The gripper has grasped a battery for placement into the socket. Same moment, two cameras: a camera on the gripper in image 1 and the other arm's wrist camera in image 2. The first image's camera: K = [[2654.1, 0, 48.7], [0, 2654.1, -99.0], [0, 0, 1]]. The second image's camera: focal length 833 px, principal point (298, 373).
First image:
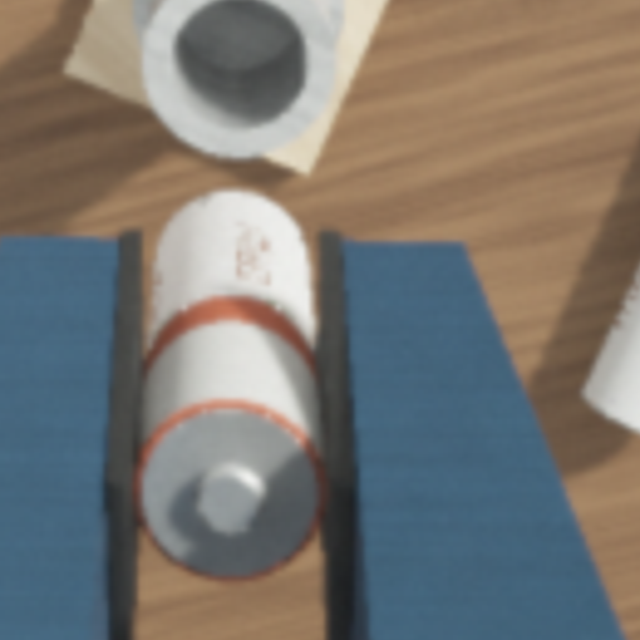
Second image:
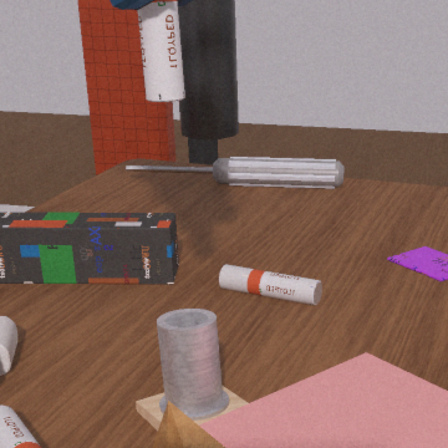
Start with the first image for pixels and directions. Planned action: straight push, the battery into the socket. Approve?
Yes. It's lined up and straight, so slide it straight in.
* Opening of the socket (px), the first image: (239, 62)
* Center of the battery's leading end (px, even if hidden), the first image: (231, 263)
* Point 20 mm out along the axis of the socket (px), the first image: (240, 111)
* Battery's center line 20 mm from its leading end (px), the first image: (230, 353)
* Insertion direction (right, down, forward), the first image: [0.07, -0.15, 0.99]
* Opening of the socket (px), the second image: (186, 319)
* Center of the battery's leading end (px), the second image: (165, 99)
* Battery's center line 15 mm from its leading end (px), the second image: (160, 40)
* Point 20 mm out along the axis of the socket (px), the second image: (180, 255)
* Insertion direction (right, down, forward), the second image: [0.03, 0.90, 0.43]
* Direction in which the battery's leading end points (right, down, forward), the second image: [0.03, 0.90, 0.43]
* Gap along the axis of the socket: 64.1 mm
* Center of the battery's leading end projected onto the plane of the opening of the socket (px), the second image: (186, 317)
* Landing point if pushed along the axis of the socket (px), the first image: (231, 68)
